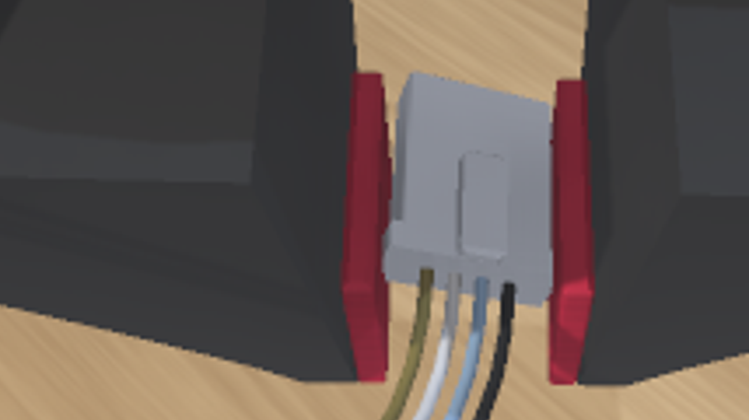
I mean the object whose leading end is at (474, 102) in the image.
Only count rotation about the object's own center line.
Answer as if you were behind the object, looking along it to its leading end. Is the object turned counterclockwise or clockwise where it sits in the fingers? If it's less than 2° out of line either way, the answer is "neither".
clockwise
